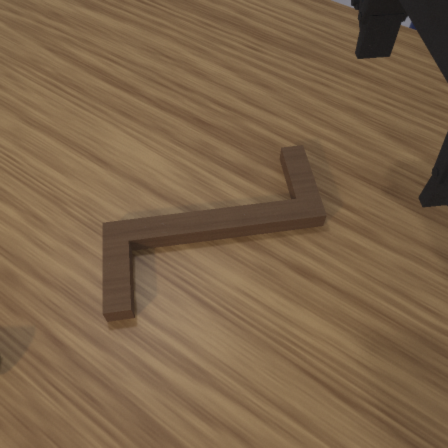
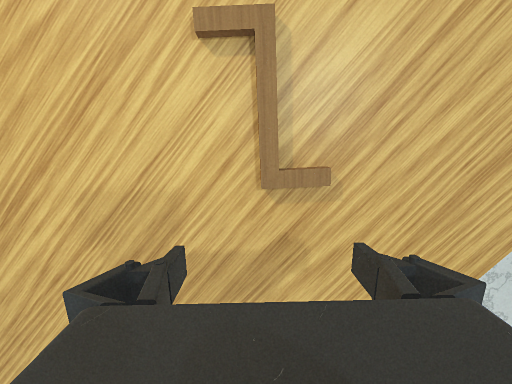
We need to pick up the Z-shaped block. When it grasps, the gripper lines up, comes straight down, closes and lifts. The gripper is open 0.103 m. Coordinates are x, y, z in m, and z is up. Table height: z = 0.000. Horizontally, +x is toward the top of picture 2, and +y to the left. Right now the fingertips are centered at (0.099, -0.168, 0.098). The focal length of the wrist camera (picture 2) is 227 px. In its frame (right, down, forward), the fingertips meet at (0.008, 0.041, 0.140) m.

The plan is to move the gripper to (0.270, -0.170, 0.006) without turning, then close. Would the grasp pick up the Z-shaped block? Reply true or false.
false

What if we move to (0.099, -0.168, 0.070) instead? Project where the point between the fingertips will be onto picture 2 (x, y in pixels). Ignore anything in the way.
(266, 239)

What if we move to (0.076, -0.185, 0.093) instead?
(293, 284)
